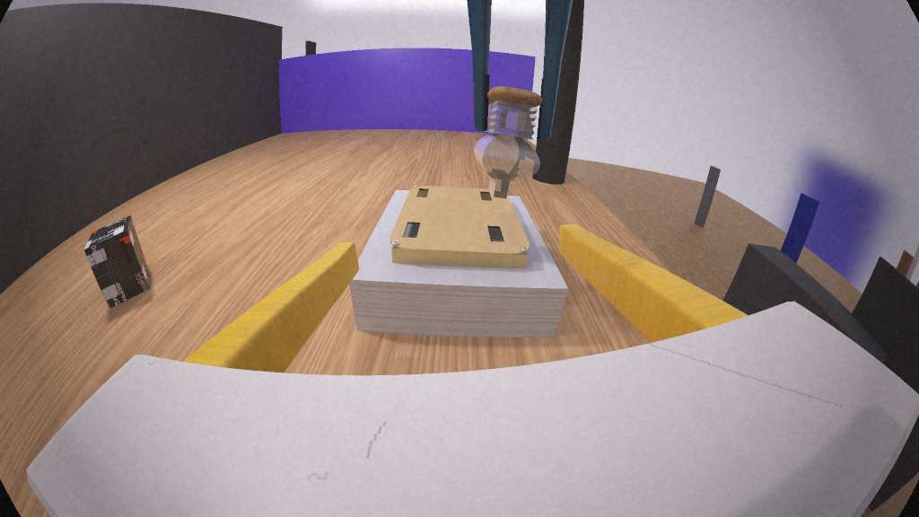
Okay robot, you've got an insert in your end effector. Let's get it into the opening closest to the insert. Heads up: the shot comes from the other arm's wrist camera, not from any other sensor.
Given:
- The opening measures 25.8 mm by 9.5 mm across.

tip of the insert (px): (497, 193)
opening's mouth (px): (495, 233)
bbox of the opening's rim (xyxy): [487, 225, 504, 242]
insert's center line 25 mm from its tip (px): (502, 157)
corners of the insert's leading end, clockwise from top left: (488, 189), (500, 191), (505, 198), (493, 197)
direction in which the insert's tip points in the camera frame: [-0.13, 0.92, 0.38]
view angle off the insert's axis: 79°
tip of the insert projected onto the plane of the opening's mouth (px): (492, 233)
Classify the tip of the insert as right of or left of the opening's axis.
left
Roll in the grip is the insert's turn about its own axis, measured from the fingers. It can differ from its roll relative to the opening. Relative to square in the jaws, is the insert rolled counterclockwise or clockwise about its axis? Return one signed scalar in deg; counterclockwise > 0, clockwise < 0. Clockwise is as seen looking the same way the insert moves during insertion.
29
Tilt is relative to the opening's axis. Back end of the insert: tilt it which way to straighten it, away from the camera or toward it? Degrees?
Toward the camera, 7°
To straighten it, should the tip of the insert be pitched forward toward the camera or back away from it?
The tip should be pitched back away from the camera.
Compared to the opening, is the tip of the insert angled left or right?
Left.
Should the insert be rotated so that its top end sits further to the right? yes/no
no
